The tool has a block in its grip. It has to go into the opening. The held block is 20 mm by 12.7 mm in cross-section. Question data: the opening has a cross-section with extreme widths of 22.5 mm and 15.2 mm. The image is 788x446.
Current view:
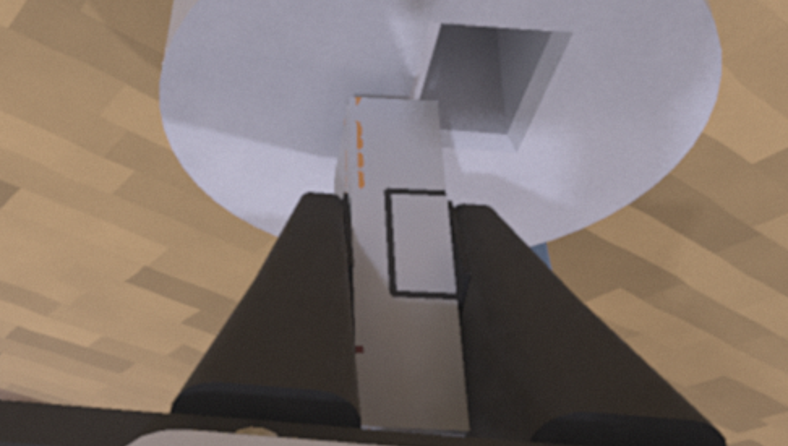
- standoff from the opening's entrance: 3.2 mm
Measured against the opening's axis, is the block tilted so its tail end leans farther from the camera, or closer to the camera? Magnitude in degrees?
0 deg
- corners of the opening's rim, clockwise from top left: (441, 33), (554, 41), (507, 144), (411, 137)
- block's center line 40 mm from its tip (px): (395, 385)
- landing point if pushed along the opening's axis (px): (382, 124)
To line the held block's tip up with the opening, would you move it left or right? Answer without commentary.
right
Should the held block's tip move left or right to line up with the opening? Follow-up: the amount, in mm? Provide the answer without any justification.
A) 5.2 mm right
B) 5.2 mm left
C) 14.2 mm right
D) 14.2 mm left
C
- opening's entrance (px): (477, 93)
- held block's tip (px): (382, 140)
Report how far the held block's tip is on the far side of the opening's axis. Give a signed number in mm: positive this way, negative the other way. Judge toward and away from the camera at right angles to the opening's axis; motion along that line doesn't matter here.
5.6
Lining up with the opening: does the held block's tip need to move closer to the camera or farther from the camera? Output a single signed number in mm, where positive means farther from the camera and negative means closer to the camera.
-5.6
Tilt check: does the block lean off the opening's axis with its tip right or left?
left
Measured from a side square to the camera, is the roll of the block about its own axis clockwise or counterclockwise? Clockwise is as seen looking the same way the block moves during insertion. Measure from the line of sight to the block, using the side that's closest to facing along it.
clockwise
